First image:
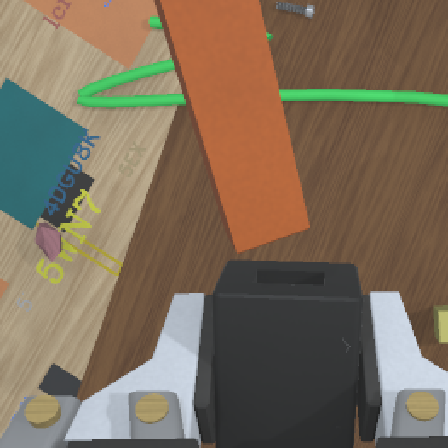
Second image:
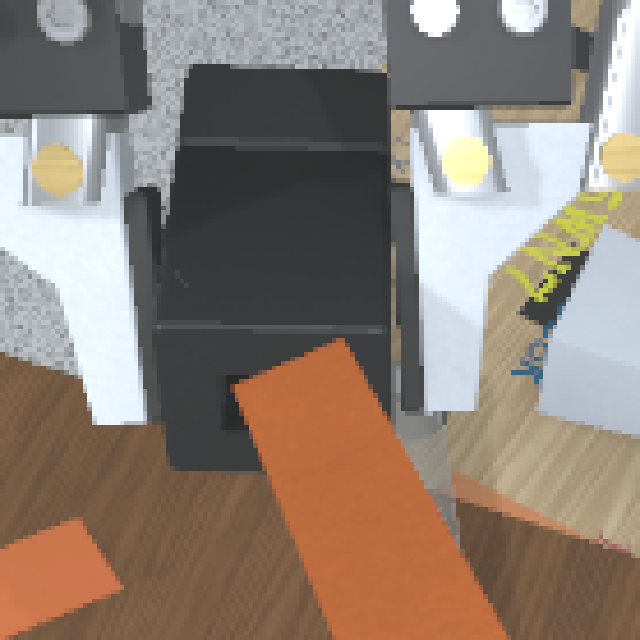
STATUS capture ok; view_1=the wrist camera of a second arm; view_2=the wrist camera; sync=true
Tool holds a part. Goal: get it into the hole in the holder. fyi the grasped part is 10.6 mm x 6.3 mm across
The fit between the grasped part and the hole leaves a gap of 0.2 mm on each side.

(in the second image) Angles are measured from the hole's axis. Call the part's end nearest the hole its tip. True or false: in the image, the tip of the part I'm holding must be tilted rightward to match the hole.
True
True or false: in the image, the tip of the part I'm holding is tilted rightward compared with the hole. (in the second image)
False
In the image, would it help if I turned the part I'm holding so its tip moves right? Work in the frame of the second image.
Yes
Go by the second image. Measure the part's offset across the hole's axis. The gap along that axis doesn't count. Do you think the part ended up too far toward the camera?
Yes
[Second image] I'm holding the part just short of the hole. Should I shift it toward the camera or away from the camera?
I should shift it away from the camera.
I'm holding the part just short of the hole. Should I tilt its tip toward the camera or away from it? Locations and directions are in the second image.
Toward the camera.
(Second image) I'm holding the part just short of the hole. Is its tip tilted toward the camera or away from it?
Away from the camera.
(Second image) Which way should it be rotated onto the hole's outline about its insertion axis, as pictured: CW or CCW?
CW
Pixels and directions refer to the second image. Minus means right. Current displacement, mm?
-2.1 mm
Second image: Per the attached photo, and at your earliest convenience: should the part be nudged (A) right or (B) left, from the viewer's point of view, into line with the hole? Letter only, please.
B
